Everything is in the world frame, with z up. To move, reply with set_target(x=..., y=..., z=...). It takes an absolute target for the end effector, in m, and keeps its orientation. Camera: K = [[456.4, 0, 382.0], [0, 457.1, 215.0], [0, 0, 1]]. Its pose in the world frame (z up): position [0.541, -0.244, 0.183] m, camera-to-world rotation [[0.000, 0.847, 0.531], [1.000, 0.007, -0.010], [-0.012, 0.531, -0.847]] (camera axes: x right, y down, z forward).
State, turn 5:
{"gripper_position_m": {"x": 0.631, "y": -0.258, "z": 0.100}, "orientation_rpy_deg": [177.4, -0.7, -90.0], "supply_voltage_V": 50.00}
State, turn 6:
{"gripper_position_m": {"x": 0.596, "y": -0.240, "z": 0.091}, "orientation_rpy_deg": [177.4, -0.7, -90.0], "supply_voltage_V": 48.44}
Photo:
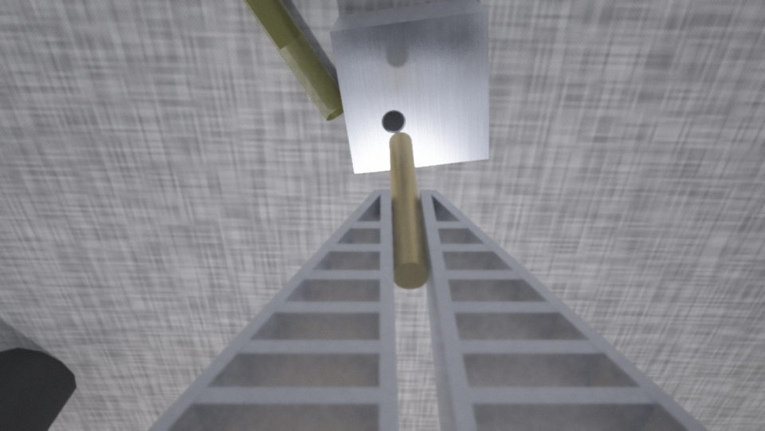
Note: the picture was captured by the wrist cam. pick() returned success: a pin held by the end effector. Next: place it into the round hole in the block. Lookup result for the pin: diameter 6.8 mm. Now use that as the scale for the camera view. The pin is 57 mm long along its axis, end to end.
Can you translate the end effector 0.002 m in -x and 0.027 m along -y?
set_target(x=0.594, y=-0.267, z=0.091)
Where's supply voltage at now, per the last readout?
48.44 V
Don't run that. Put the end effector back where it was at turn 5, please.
set_target(x=0.631, y=-0.258, z=0.100)
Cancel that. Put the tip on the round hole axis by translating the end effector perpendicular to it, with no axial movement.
set_target(x=0.600, y=-0.242, z=0.091)
